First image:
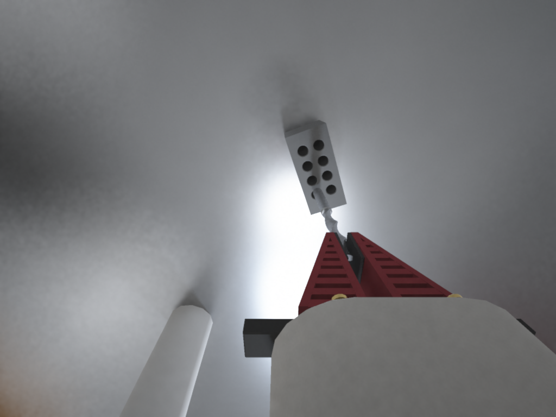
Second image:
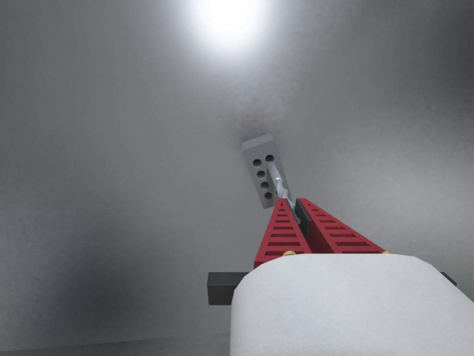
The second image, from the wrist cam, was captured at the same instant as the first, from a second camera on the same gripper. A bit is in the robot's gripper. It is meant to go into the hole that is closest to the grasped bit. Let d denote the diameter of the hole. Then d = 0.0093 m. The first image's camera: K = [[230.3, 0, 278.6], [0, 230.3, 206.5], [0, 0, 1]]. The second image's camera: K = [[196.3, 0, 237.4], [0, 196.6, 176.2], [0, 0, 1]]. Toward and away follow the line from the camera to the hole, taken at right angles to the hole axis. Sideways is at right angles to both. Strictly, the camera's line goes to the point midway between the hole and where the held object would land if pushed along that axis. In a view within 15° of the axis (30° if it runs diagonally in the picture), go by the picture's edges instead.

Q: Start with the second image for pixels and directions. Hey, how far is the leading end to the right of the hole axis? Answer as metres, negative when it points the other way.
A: -0.002

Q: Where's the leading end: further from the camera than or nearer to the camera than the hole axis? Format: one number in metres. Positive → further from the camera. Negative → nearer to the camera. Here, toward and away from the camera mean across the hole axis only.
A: +0.004

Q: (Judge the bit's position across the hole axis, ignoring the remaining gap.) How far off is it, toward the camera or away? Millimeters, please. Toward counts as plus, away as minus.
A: -4 mm
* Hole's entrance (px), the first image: [316, 194]
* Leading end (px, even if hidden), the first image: [317, 191]
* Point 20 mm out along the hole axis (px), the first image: [319, 202]
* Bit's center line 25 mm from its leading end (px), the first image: [322, 202]
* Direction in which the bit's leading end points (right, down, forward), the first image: [0.00, -0.40, 0.92]
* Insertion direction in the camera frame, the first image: [0.00, -0.41, 0.91]
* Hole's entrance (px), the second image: [269, 159]
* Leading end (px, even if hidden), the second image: [270, 164]
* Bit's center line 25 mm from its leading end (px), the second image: [274, 173]
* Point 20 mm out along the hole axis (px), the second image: [272, 165]
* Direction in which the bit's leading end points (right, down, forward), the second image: [0.00, -0.40, 0.92]
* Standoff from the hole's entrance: 0.005 m
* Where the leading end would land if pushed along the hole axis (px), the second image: [269, 163]
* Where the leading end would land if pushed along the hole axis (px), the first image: [316, 189]

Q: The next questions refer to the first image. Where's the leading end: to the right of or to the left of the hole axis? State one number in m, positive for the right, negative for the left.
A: +0.002
